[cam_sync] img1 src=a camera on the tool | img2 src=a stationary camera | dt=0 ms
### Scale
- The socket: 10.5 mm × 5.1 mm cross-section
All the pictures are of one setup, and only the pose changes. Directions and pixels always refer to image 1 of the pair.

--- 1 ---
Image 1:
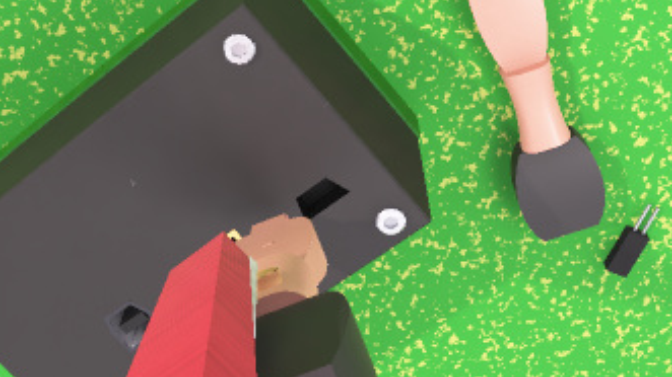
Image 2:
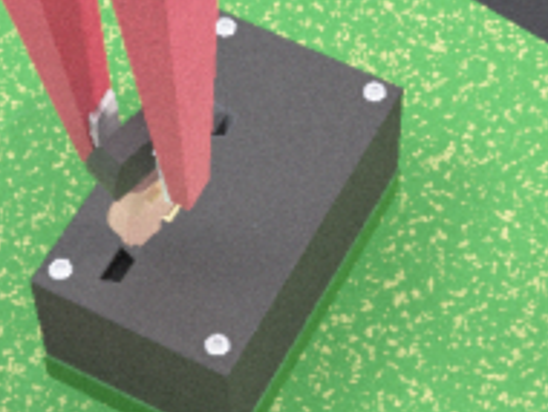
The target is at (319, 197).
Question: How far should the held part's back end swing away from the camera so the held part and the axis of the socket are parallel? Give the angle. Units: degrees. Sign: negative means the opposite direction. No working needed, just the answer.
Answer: +17
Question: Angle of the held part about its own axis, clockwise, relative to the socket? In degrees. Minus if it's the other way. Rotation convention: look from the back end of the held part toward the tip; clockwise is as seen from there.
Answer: +18
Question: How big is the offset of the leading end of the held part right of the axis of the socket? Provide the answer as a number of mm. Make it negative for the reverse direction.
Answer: -7.9
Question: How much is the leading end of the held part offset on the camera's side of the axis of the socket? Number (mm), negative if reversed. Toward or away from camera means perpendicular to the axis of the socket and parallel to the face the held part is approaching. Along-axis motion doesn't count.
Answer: -3.5
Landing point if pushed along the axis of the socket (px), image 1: (275, 211)

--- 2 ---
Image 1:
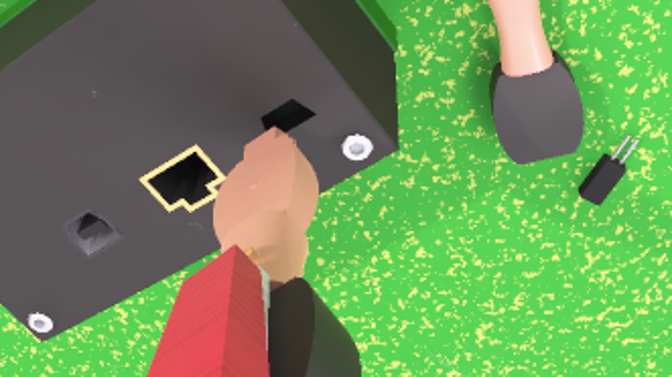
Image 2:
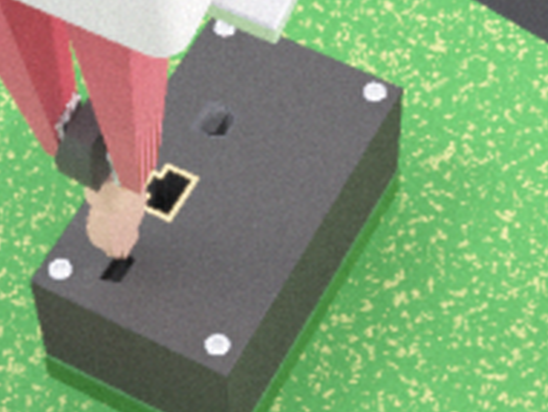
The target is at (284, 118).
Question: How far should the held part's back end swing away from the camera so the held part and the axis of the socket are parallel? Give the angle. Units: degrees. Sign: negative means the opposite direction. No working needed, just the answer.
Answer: +11
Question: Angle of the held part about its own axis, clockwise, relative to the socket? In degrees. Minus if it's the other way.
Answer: +1
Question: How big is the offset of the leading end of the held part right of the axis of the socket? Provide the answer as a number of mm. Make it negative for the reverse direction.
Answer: -2.4
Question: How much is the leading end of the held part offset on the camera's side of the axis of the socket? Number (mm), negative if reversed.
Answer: -2.6
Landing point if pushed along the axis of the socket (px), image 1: (269, 128)

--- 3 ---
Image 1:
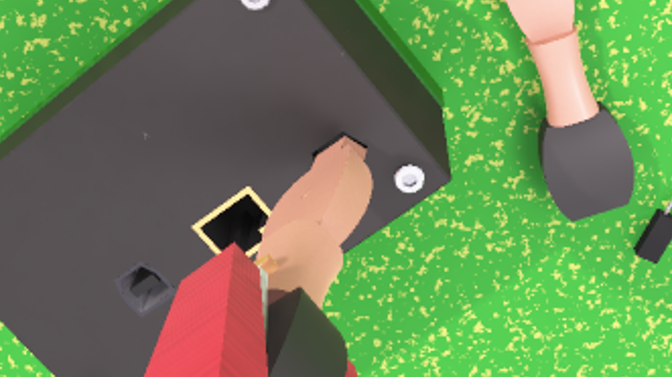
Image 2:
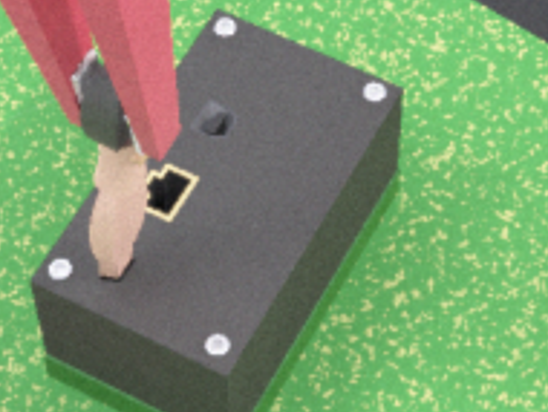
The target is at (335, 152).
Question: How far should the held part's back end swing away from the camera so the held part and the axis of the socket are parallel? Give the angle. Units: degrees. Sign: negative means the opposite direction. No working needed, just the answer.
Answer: 0
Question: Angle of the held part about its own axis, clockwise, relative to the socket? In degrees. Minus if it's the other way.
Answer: 0
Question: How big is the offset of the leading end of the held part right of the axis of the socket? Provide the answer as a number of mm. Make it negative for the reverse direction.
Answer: +0.5
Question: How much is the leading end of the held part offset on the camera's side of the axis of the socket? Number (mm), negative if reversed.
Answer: +1.3
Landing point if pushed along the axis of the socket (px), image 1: (339, 146)

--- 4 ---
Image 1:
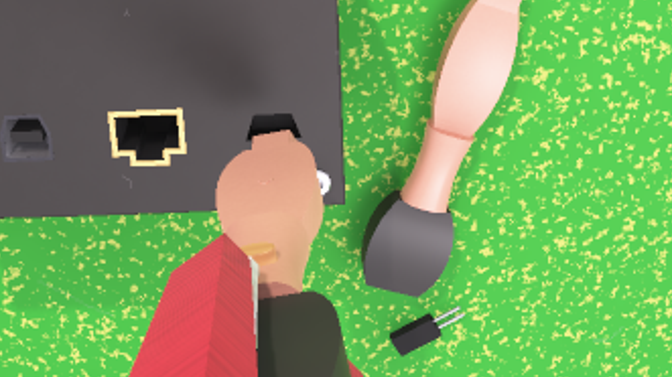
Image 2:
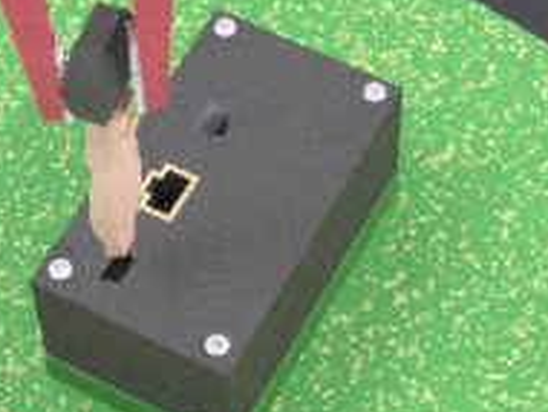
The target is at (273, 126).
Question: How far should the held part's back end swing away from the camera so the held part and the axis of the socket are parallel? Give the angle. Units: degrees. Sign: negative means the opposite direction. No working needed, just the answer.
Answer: 0
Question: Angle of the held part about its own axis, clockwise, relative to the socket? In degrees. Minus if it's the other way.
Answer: -9
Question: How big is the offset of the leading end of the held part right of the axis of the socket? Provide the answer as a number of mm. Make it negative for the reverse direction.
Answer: +0.2
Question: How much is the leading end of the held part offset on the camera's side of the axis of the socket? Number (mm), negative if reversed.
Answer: +2.0
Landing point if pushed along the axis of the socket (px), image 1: (273, 116)

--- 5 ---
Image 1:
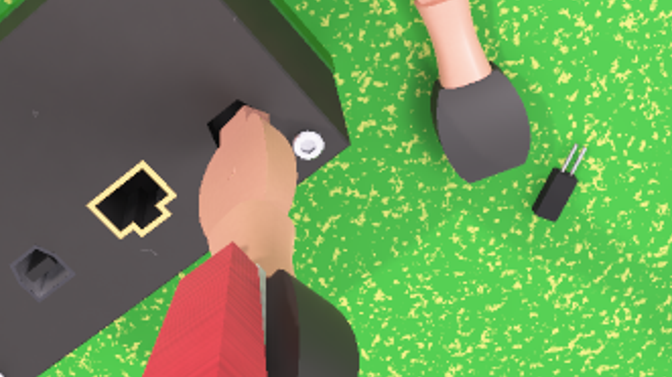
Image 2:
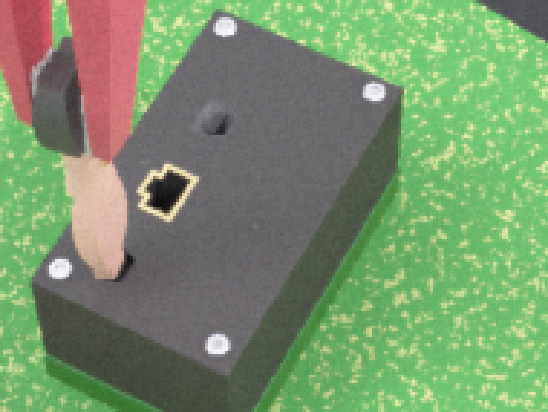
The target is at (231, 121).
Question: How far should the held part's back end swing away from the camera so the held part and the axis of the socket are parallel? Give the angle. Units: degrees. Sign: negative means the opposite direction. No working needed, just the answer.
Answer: -2
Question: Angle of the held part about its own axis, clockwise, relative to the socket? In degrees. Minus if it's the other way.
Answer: -9
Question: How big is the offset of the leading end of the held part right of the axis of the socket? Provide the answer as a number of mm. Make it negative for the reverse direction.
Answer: +1.7
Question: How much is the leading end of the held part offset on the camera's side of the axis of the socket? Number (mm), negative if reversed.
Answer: -0.1
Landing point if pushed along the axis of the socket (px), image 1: (241, 122)
